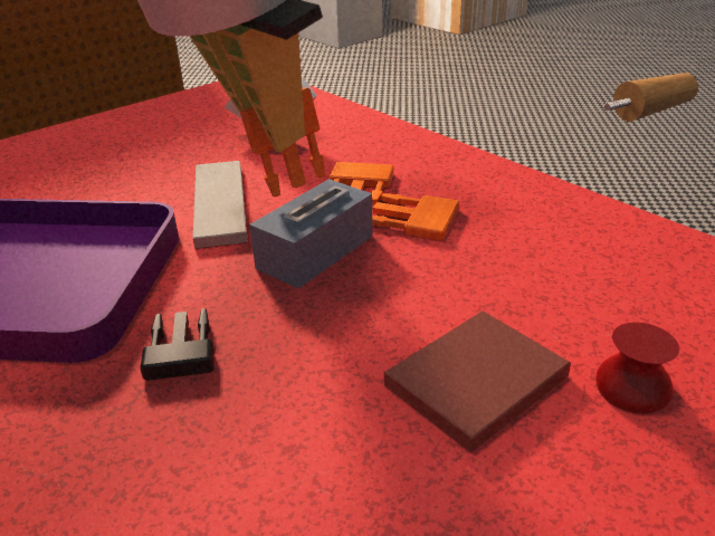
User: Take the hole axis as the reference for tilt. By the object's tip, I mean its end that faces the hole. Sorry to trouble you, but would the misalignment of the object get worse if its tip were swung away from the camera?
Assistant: No
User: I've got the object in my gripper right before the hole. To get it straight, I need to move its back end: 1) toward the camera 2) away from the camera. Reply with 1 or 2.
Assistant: 1
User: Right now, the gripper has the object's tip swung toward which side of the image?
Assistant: Right
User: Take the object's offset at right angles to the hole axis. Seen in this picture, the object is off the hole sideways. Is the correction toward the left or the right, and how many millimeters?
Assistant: Toward the right, 9.0 mm
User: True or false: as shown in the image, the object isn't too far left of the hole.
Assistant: False
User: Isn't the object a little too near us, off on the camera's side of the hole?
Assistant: No
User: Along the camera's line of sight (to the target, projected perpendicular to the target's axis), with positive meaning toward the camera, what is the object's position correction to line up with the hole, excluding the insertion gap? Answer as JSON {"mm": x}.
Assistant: {"mm": 12.6}
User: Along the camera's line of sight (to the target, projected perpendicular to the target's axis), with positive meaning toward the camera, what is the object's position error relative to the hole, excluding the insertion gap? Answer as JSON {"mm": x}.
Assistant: {"mm": -12.6}
